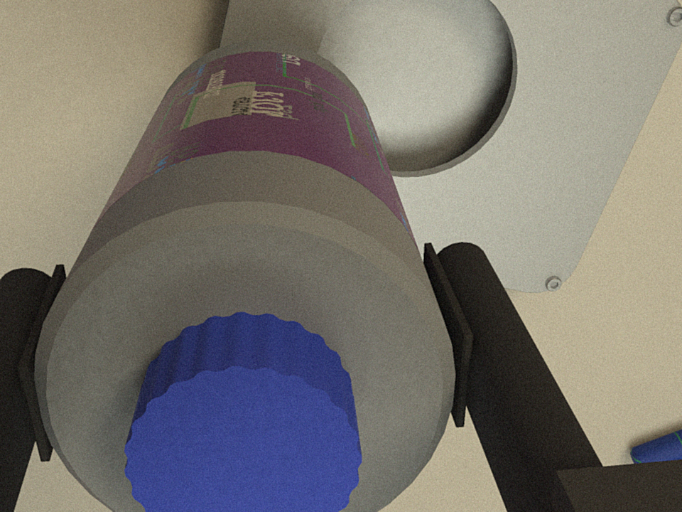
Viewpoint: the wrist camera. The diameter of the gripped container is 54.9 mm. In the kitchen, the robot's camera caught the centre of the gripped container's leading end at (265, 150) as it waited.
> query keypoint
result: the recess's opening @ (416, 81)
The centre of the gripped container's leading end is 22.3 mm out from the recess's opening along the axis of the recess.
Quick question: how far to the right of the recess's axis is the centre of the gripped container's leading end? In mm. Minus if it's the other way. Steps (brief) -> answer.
Leading end at (265, 150), recess at (416, 81)
Gap along the axis ≈ 22.3 mm
Pushed straight in, it lands at (263, 121)
Its miss has a component of 157.4 px to the left
Scale that way ≈ 3.69 px/mm
Offset = 157.4 / 3.69 = 42.7 mm
So: -42.7

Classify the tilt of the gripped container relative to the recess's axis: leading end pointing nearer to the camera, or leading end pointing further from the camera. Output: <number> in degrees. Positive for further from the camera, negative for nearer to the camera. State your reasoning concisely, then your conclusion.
If it were straight, the gripped container would be seen about 21° from end-on
It's seen about 18° from end-on
Its tail end leans 21 - 18 = 3° nearer to the camera, so its leading end points further from the camera
So: 3

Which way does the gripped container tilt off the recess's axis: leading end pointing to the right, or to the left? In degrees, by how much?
right, 1°

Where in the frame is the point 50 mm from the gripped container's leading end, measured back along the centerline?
(259, 231)

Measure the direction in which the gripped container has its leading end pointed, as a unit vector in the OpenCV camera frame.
[-0.06, -0.43, 0.90]

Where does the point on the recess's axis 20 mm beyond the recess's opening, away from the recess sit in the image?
(430, 104)
